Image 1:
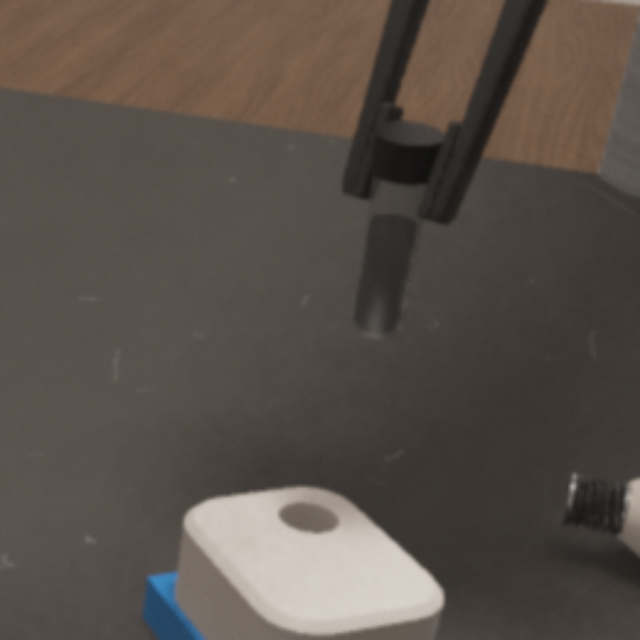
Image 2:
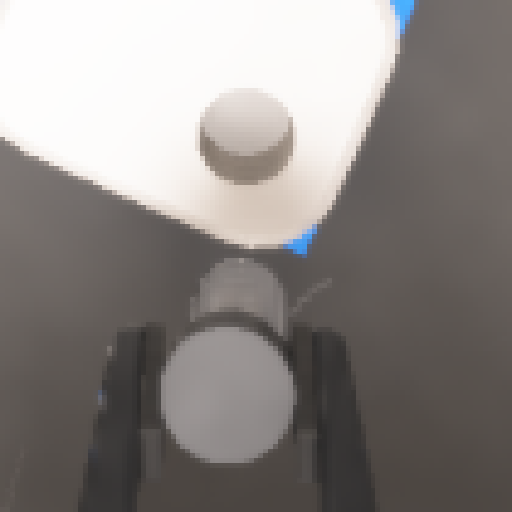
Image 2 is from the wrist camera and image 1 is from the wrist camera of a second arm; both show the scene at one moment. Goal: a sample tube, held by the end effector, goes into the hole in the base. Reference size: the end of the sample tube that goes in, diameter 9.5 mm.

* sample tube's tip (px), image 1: [374, 327]
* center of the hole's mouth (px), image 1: [308, 517]
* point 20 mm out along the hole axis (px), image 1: [325, 424]
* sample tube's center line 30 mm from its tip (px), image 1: [403, 171]
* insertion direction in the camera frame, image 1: [-0.05, 0.87, 0.49]
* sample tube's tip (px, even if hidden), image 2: [240, 305]
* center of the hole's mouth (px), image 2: [246, 136]
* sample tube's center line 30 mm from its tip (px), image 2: [229, 376]
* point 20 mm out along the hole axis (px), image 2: [247, 175]
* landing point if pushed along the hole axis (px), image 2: [239, 214]
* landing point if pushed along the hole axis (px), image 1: [340, 504]
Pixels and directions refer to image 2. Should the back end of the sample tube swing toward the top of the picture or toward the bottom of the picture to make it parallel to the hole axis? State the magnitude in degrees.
down, 5 degrees
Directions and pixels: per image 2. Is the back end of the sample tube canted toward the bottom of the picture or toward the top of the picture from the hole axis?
up
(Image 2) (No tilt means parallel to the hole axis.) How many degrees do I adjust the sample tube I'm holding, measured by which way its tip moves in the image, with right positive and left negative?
-2°
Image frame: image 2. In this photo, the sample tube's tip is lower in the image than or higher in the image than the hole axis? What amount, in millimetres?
lower, 9.2 mm
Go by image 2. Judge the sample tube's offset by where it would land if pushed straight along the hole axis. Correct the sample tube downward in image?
No
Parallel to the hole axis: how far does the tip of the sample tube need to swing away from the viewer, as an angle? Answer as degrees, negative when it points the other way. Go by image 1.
-5
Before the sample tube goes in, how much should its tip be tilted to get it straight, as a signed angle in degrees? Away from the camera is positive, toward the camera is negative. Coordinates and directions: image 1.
-5°
